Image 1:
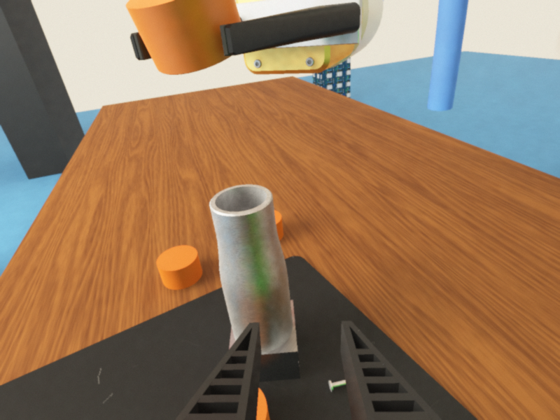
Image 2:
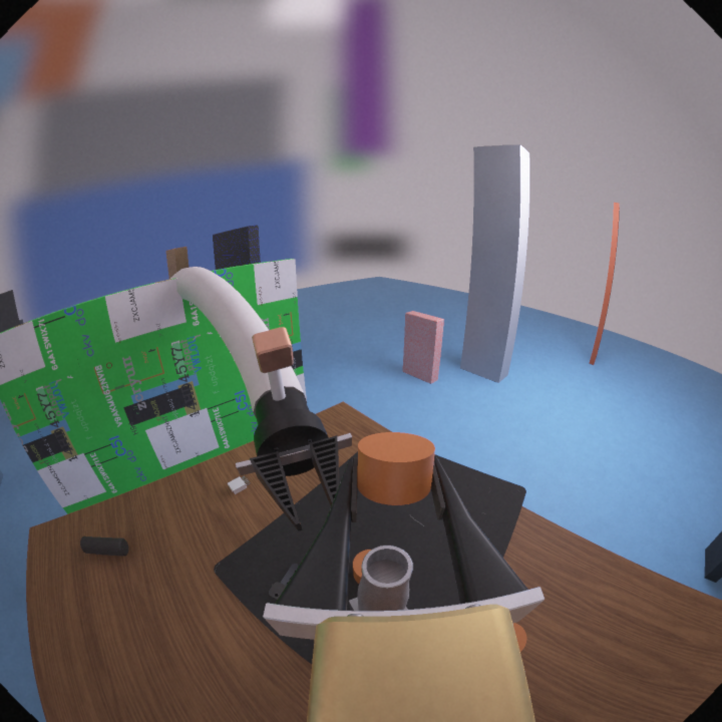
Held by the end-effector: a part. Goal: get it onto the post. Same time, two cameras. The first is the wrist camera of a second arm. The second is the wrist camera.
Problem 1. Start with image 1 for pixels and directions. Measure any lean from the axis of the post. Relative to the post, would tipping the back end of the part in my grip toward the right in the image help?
Yes
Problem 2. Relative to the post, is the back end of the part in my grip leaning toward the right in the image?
No
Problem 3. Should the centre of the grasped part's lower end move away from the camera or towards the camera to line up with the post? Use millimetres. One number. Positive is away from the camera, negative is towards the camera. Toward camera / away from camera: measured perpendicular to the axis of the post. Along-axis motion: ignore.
8.1
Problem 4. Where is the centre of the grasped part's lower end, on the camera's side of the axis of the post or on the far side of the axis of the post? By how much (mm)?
camera's side, 8.1 mm
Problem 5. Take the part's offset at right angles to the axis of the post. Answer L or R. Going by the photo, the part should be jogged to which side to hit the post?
R
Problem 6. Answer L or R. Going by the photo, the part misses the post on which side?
L
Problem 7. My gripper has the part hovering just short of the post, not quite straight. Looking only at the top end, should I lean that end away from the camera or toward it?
Away from the camera.
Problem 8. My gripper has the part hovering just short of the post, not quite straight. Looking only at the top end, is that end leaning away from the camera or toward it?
Toward the camera.
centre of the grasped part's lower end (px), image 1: (201, 51)
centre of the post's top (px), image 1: (240, 198)
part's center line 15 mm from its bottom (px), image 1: (185, 10)
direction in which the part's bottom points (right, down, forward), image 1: [0.23, 0.67, 0.71]
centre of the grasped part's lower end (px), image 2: (394, 485)
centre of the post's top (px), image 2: (387, 565)
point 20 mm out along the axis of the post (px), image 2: (389, 551)
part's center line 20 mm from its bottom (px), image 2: (396, 450)
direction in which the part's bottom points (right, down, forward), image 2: [-0.02, 0.99, 0.12]
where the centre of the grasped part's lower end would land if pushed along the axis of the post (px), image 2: (386, 553)
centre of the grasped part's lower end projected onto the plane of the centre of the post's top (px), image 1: (231, 207)
